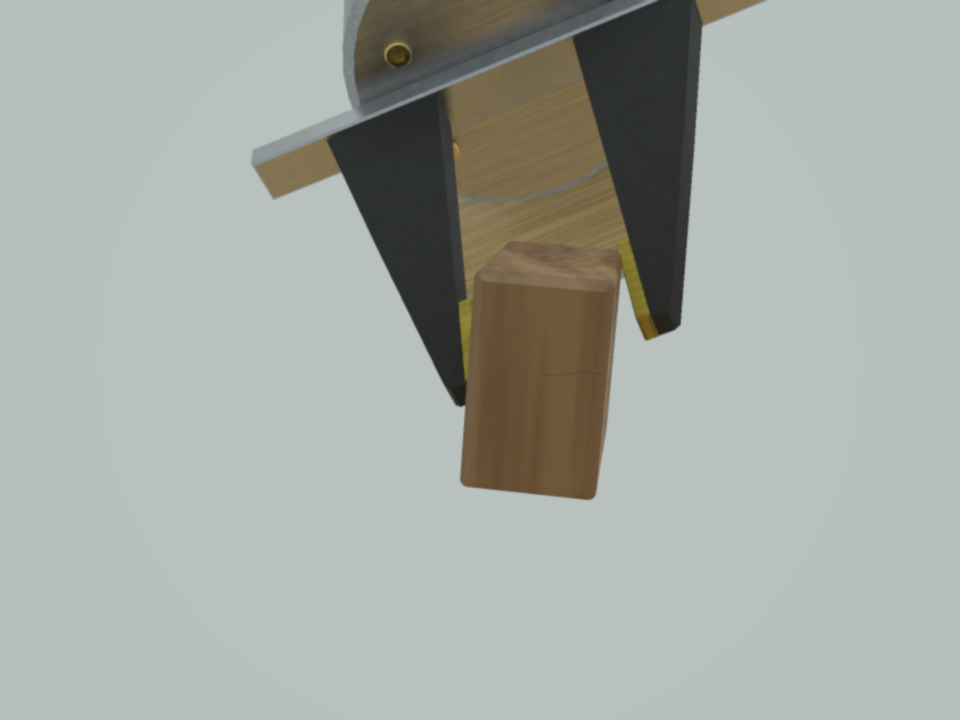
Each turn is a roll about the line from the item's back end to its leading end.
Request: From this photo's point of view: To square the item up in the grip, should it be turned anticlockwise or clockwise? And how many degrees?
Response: 26 degrees anticlockwise
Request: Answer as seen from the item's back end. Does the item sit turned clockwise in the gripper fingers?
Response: No
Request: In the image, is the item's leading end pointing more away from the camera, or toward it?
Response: Toward
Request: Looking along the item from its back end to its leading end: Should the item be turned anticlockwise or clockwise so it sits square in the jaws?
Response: Clockwise
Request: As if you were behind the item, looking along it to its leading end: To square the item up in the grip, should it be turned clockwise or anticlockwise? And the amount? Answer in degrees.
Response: 26 degrees clockwise
